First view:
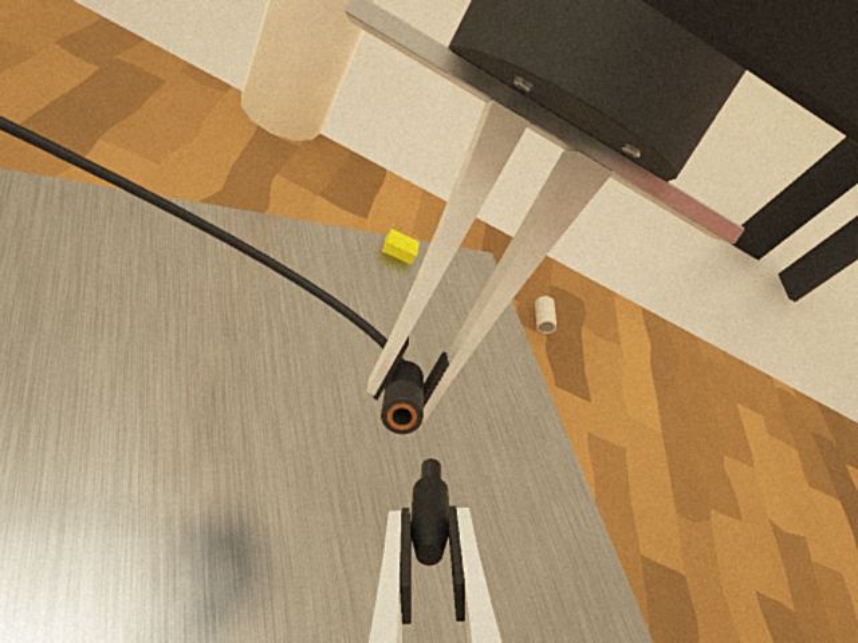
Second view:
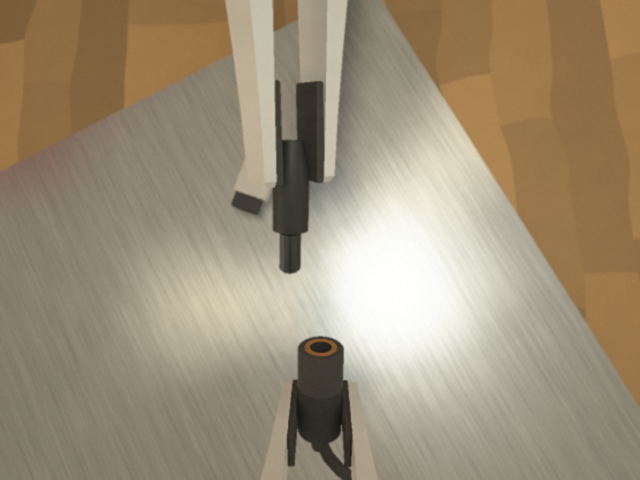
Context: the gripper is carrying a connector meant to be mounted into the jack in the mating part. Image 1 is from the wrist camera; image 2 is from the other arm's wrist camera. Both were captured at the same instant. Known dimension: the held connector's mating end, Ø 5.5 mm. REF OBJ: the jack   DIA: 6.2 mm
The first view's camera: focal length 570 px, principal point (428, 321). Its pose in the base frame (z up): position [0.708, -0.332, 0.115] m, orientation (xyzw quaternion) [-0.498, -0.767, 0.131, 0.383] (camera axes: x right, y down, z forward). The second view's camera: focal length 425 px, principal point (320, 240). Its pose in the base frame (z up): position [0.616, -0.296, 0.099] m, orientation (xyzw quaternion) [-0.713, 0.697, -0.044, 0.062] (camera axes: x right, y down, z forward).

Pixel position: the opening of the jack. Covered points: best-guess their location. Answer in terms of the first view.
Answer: (402, 416)
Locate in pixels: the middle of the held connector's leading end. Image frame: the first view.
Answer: (431, 465)
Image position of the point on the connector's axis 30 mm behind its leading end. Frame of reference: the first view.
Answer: (429, 545)
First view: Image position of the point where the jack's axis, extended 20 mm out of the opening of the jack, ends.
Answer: (399, 453)
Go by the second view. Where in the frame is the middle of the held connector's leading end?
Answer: (289, 271)
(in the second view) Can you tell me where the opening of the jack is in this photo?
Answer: (320, 347)
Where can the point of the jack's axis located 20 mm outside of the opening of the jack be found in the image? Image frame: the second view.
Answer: (321, 280)
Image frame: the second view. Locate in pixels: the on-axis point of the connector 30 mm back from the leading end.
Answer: (291, 152)
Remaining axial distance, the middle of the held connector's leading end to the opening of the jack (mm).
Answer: 23.8 mm
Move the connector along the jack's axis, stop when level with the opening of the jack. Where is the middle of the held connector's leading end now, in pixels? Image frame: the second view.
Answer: (290, 352)
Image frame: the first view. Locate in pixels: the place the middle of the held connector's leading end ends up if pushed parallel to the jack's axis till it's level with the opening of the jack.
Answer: (430, 419)
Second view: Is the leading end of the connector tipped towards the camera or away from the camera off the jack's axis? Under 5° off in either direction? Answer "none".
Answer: none
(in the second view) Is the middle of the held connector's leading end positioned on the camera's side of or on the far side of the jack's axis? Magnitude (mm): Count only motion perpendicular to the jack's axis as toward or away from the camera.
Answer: camera's side, 2.9 mm
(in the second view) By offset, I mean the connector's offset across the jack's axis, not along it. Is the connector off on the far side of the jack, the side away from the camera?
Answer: No
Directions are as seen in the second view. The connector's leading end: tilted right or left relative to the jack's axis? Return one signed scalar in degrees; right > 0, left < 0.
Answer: -1
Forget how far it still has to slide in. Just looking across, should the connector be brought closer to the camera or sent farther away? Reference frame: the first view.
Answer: closer
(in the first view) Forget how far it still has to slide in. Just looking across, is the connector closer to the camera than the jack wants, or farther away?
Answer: farther away
